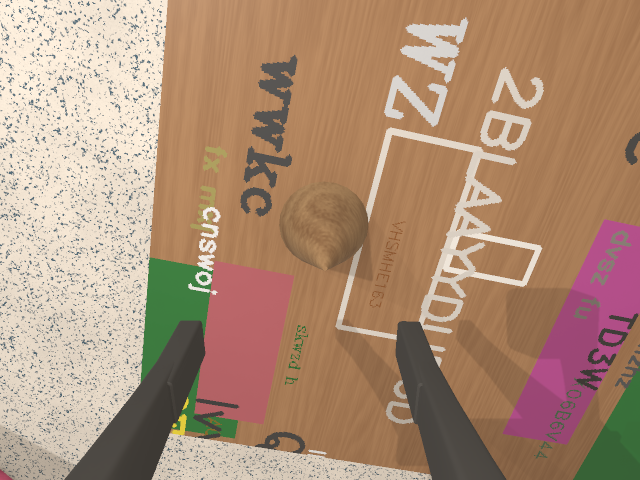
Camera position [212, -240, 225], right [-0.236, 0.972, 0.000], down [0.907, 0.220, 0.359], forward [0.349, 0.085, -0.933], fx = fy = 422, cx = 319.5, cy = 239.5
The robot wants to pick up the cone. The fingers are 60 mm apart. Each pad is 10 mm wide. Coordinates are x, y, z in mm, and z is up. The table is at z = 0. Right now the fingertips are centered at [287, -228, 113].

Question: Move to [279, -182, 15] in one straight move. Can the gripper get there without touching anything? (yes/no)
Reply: no

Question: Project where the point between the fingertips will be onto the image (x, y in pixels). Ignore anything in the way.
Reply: [396, 237]
